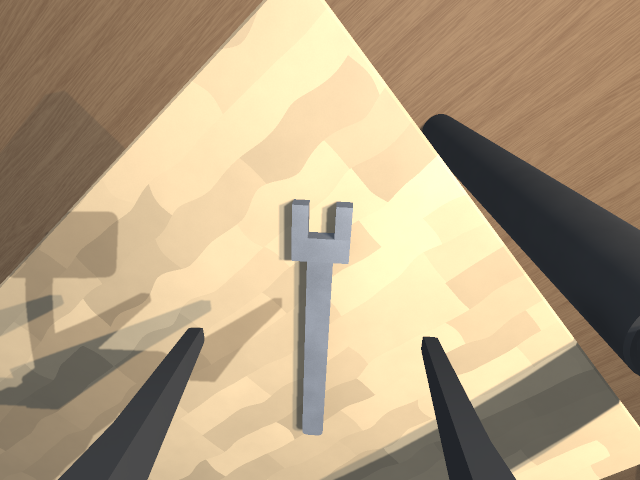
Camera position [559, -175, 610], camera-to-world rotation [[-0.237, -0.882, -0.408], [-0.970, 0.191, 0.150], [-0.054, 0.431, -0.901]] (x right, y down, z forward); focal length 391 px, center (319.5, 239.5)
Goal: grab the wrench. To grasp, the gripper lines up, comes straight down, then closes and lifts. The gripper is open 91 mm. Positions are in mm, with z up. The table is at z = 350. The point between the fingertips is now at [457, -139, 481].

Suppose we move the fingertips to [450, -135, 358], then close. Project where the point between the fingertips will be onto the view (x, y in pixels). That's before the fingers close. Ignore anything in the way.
[320, 232]

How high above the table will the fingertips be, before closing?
8 mm

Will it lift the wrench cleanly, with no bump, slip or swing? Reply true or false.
false

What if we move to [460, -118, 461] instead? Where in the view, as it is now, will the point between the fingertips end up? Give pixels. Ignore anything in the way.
[269, 311]

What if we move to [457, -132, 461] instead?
[298, 312]

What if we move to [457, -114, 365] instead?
[287, 234]

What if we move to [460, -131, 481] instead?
[289, 335]
